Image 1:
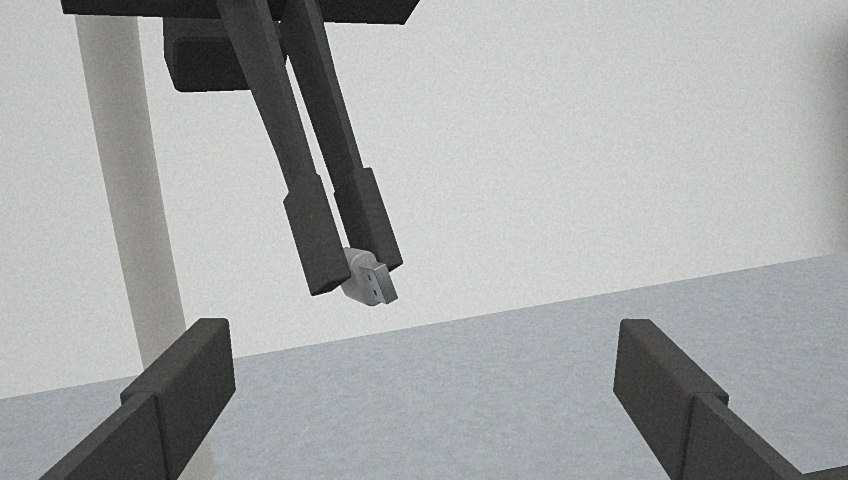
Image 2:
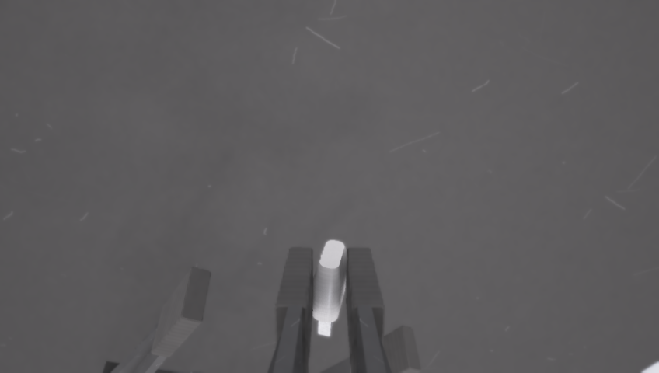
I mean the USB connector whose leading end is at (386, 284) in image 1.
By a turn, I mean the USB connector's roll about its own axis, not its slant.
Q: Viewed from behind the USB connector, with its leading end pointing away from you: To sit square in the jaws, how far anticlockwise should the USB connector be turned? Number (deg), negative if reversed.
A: 13

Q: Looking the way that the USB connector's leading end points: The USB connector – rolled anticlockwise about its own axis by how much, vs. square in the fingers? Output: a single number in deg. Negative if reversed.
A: -13
